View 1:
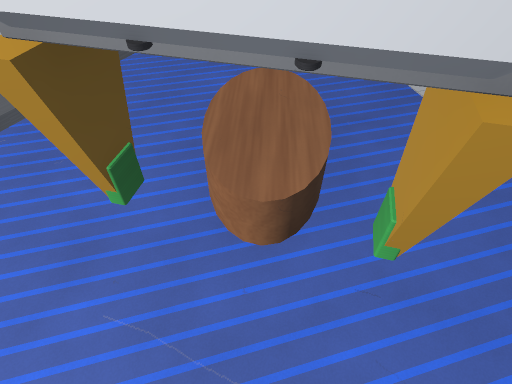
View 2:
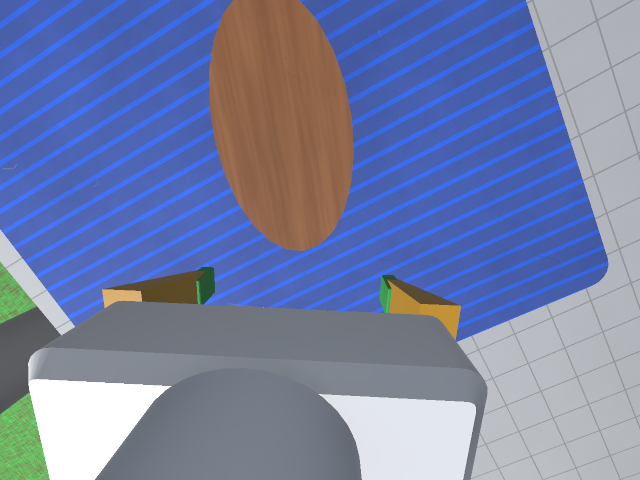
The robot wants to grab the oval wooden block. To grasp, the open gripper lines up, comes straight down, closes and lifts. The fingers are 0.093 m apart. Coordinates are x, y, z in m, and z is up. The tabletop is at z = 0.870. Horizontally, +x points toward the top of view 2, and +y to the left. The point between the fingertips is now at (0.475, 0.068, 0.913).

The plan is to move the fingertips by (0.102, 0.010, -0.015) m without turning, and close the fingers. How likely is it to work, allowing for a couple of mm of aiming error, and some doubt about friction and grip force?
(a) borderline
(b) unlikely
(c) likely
c

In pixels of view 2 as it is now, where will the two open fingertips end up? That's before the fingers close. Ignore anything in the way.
(192, 89) and (366, 95)
